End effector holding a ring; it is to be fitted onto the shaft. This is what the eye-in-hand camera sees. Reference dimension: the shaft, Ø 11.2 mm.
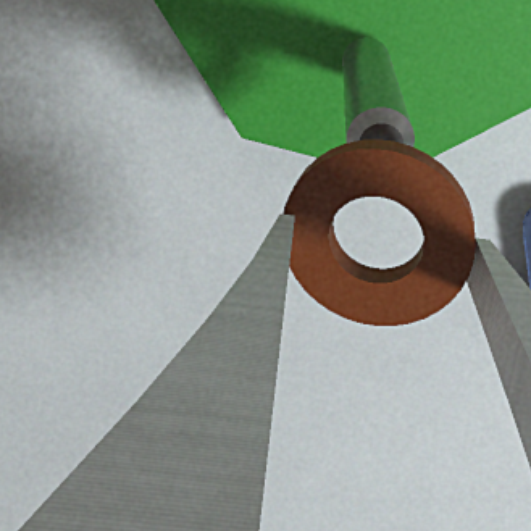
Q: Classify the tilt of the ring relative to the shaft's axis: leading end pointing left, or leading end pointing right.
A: right

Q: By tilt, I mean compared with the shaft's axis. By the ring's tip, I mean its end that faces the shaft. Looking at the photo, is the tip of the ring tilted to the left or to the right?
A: To the right.

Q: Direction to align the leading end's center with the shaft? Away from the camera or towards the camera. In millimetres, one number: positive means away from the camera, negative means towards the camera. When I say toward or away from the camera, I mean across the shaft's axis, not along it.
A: -8

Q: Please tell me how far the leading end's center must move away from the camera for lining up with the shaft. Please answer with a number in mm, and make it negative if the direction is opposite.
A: -8

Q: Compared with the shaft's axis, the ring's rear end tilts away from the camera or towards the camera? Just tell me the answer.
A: towards

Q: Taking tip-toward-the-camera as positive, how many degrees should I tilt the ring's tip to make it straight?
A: 2 degrees

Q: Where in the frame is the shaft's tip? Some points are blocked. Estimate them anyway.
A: (381, 144)

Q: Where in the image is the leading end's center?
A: (378, 227)

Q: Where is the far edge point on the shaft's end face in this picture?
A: (384, 164)

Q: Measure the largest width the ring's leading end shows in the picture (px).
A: 189

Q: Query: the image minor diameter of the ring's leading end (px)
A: 168

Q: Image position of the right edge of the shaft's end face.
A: (403, 141)

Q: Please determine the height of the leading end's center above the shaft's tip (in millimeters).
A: 11

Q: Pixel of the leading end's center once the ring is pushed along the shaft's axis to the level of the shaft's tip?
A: (374, 193)

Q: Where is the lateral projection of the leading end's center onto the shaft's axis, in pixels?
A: (386, 173)

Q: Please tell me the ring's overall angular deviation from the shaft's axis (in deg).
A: 10
